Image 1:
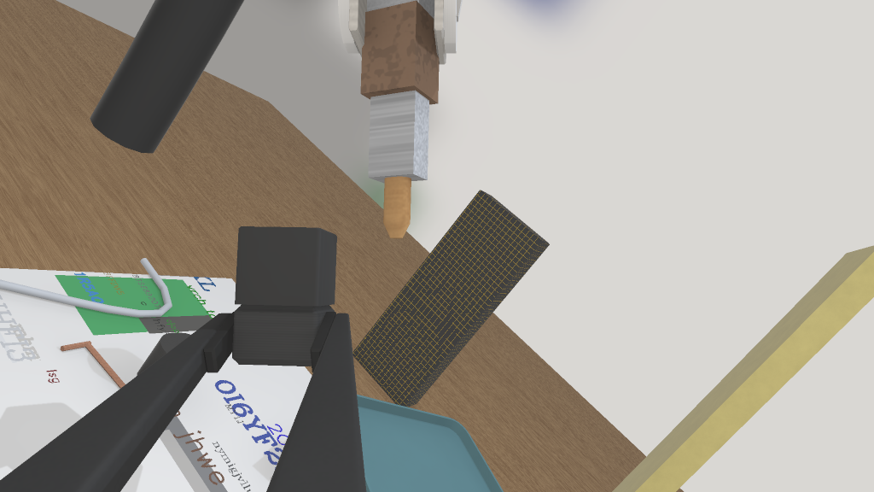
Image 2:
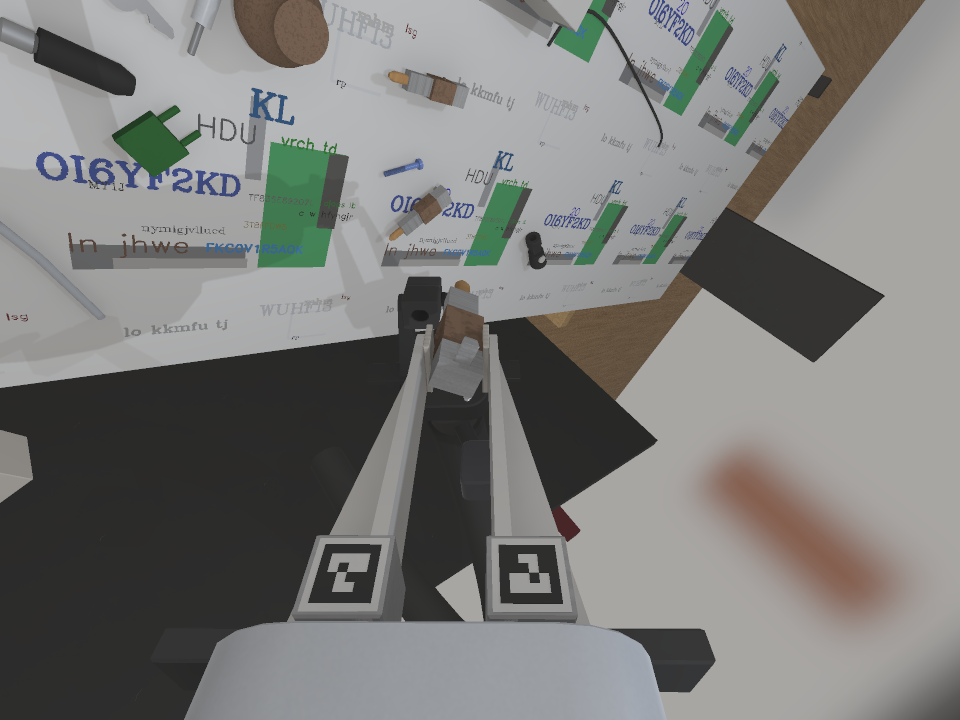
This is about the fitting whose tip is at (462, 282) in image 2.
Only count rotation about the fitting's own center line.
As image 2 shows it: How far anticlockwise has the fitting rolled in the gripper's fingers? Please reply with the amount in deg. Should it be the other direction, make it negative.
-22

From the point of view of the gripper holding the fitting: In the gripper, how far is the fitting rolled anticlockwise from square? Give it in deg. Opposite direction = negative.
-22
